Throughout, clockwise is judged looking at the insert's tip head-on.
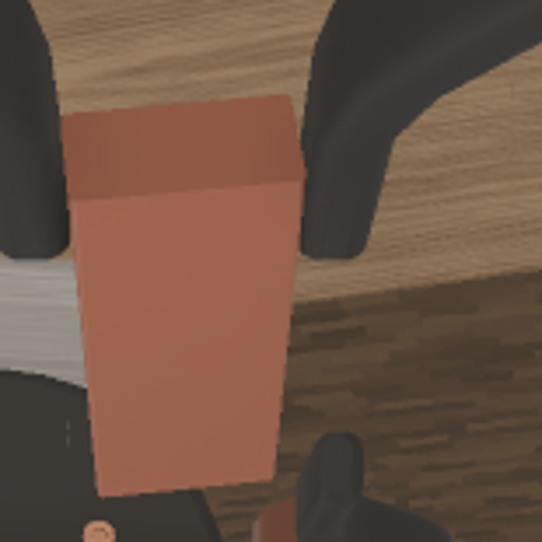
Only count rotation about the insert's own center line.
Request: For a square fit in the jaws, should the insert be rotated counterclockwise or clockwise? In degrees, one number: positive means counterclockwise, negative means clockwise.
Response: 7

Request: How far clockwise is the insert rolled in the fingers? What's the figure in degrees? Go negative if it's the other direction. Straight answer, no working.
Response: 7
